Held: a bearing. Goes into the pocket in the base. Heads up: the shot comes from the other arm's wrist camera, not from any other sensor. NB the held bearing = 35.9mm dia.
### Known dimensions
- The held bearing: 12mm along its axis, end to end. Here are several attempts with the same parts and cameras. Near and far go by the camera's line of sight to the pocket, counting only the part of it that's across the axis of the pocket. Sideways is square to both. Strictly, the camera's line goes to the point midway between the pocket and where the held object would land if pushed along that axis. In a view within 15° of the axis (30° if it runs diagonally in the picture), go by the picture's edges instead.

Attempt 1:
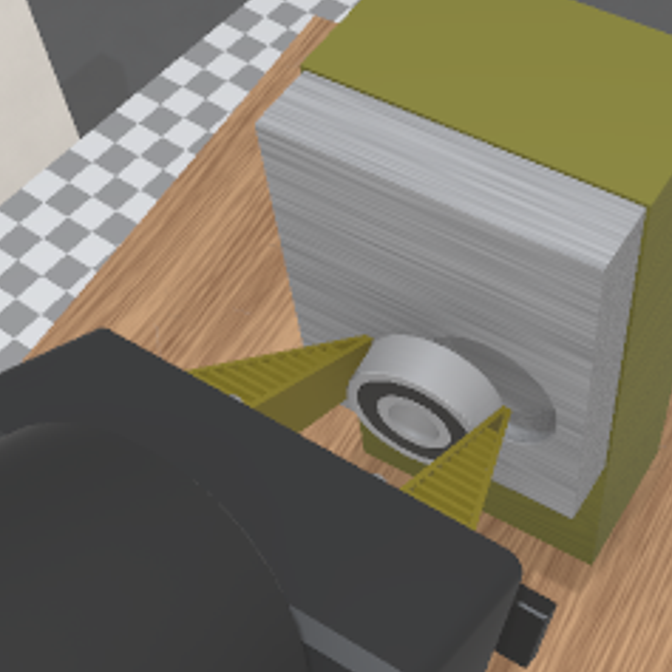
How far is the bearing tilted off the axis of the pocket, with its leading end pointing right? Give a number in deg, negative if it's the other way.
-4.4

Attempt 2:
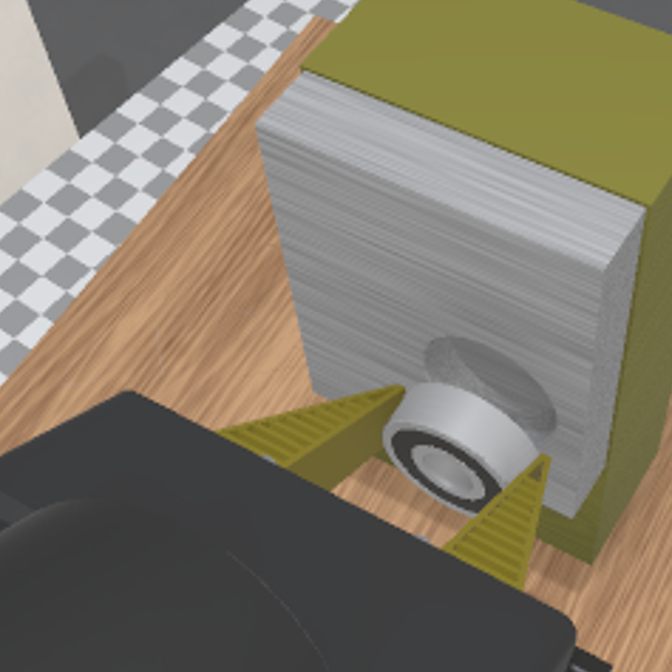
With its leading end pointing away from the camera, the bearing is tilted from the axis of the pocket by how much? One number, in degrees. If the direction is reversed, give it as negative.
-2.0

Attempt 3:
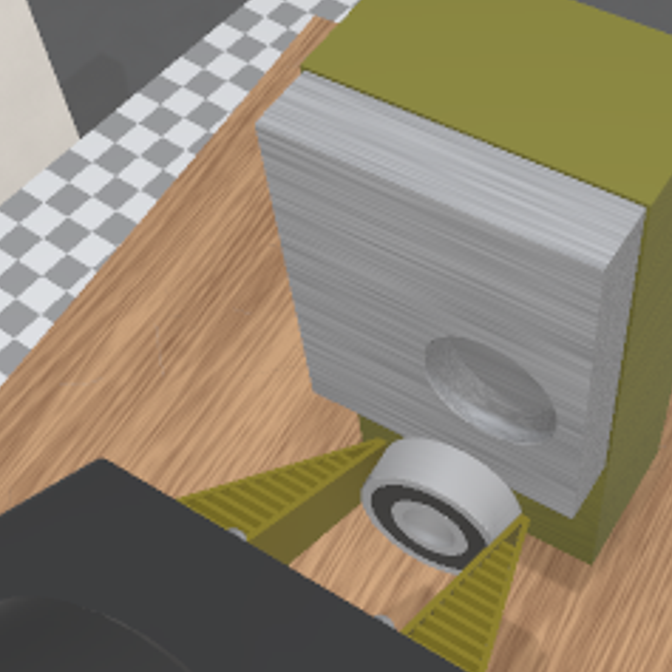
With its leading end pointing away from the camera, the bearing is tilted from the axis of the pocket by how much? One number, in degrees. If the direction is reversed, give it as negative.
4.1
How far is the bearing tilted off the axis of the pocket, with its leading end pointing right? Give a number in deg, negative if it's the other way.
-2.5

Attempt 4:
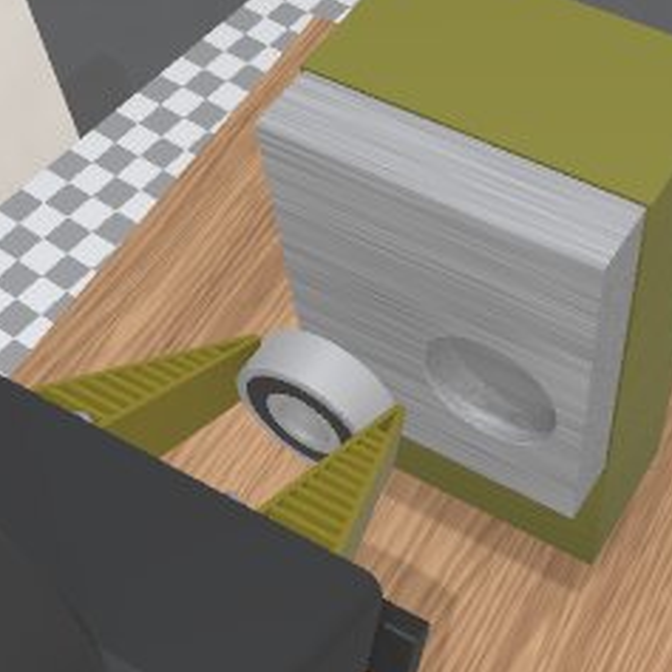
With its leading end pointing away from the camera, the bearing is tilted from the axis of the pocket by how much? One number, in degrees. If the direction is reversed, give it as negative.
0.0
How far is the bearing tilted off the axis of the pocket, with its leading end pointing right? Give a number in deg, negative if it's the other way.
0.0
